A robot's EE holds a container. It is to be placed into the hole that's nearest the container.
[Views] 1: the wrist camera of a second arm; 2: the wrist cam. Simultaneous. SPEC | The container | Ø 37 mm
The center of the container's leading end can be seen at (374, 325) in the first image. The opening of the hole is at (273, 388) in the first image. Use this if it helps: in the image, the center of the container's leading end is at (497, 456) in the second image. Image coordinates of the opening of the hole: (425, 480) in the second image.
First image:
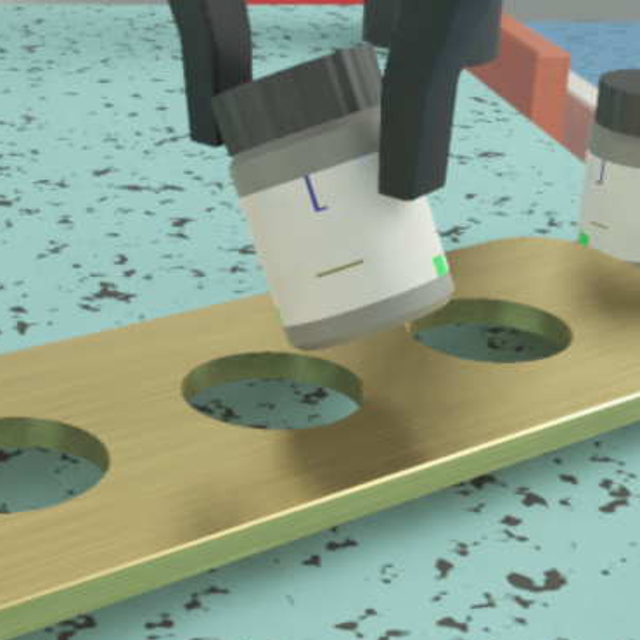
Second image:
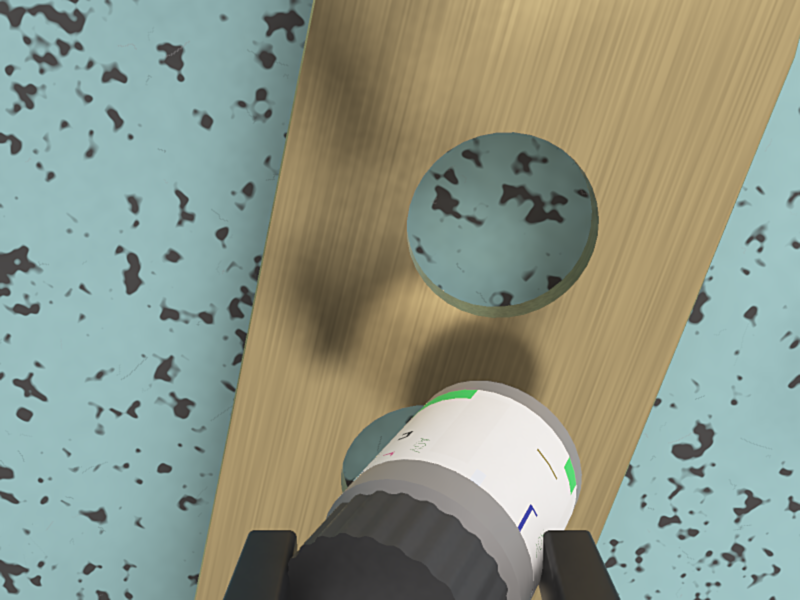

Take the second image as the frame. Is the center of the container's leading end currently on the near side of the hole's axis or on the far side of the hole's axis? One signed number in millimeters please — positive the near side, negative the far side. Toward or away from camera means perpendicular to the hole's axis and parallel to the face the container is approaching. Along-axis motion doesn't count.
13

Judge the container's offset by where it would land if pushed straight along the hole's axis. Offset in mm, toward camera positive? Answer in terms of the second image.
13 mm

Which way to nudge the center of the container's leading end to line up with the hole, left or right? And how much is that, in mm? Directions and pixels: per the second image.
left, 16 mm
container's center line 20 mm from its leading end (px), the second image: (461, 508)
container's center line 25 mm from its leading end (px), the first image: (336, 211)
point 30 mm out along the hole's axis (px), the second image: (430, 565)
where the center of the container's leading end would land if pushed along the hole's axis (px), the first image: (370, 386)
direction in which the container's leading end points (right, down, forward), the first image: [0.32, 0.92, 0.22]
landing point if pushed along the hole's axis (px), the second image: (490, 423)
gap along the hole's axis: 14 mm
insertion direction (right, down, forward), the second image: [0.00, -0.35, 0.94]

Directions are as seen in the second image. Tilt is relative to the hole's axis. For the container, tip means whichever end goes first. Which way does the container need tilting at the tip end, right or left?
Left
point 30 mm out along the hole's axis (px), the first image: (276, 255)

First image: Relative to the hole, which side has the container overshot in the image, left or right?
Right

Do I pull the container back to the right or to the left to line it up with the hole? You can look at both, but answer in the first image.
left

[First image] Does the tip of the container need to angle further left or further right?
Further left
